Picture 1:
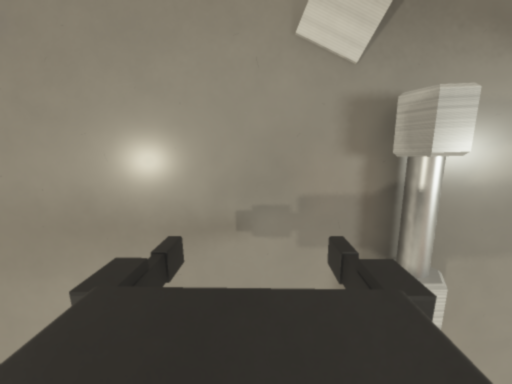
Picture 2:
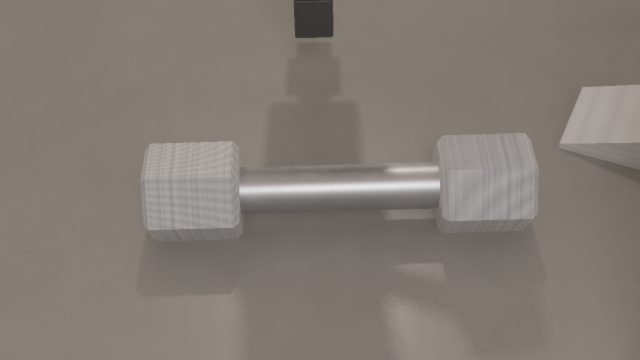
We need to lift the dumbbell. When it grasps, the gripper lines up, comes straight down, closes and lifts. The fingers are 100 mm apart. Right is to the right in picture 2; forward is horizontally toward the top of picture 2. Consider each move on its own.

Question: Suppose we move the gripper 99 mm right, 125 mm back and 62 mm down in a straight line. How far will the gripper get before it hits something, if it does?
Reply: About 89 mm

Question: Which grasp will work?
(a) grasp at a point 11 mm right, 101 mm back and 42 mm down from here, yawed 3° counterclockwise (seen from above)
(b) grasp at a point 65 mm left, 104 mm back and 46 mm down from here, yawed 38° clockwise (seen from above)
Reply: (a)

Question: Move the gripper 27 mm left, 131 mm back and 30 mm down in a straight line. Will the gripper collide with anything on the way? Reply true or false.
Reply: false

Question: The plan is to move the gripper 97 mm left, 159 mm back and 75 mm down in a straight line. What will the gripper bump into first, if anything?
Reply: The dumbbell
